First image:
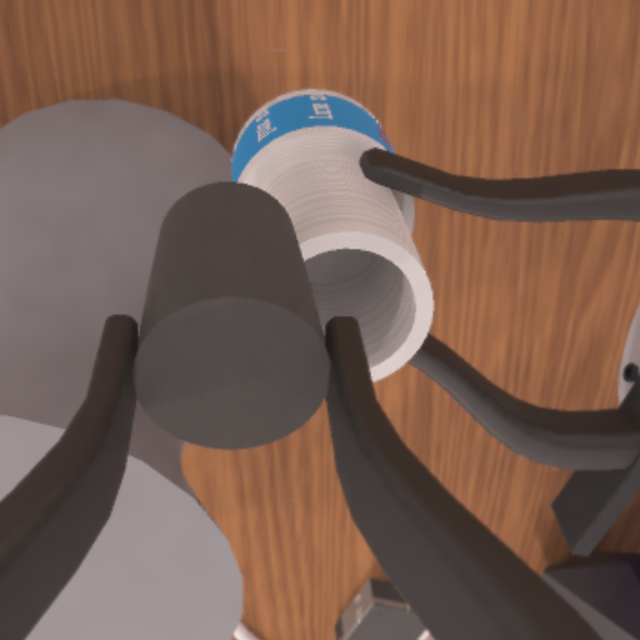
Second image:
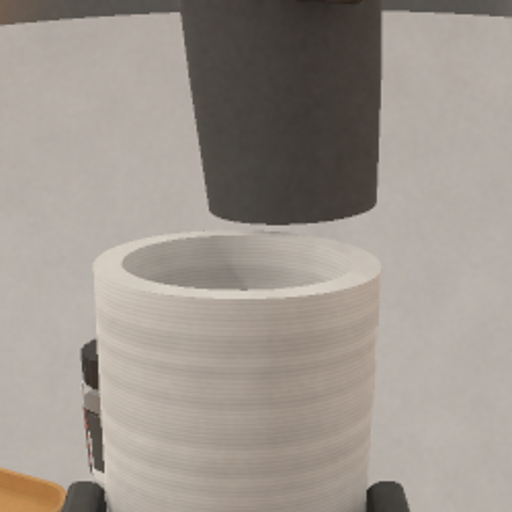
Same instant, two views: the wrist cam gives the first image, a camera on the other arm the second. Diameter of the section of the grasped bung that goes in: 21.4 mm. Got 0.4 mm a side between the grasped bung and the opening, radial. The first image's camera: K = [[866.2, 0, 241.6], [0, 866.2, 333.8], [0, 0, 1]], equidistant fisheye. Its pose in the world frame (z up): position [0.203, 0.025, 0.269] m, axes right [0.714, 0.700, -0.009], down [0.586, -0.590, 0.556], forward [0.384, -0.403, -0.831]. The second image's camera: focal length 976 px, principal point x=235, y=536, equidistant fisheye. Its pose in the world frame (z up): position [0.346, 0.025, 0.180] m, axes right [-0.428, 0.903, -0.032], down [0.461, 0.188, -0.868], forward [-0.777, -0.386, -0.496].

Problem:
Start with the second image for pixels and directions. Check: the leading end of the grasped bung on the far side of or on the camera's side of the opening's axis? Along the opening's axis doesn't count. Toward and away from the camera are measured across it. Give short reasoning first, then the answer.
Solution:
The second image: leading end at x=292, y=203, opening at x=237, y=259
The first image: leading end at x=227, y=242, opening at x=344, y=314
Let g be the gap along the axis, d the offset away from the second image's camera, and s the offset to the right in the second image
s ≈ 5.7 mm
In the second image it looks 6.7 mm out along the axis: 0.97 g + 0.24 d - 0.01 s = 6.7
In the first image it looks -14.1 mm across the axis (right is positive): -0.82 d + 0.57 s = -14.1
Solving: g = 1.7 mm, d = 21.2 mm
=> Far side
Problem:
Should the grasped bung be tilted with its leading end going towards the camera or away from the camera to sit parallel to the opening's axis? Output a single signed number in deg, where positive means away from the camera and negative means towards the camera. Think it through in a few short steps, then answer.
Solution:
If it were straight, the grasped bung would be seen about 80° from end-on
It's seen about 76° from end-on
Its rear end leans 80 - 76 = 4° towards the camera, so its leading end points away from the camera
=> -4
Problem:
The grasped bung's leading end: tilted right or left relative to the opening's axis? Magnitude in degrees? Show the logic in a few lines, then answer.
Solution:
Leading end at x=292, y=203
20 mm back along its center line: x=282, y=33
If it were straight, that would be at x=296, y=33
The difference has a component of 13.3 px left
At about 9.04 px/mm, that's 13.3 / 9.04 = 1.5 mm
Its rear end leans asin(1.5 / 20) = 4° that way, so its leading end points right
=> Right, 4°
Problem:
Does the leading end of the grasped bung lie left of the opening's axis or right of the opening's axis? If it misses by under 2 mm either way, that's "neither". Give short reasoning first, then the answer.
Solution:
Leading end at x=292, y=203, opening at x=237, y=259
Gap along the axis ≈ 1.8 mm
Pushed straight in, it lands at x=292, y=218
Its miss has a component of 53.8 px right
Scale that way ≈ 9.42 px/mm
Offset = 53.8 / 9.42 = 5.7 mm
=> Right
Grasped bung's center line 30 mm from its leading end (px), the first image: x=231, y=377
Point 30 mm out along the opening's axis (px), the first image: x=369, y=437
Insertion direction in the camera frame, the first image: [-0.01, -0.53, 0.85]
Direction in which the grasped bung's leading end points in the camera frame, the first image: [-0.03, -0.60, 0.80]
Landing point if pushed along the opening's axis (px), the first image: x=227, y=237
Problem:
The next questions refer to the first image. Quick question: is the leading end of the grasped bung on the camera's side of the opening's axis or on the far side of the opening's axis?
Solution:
Camera's side
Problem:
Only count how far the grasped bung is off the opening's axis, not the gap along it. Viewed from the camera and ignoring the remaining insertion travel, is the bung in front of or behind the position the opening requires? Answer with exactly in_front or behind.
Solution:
in_front
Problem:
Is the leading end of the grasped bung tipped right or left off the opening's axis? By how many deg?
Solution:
Left, 1°
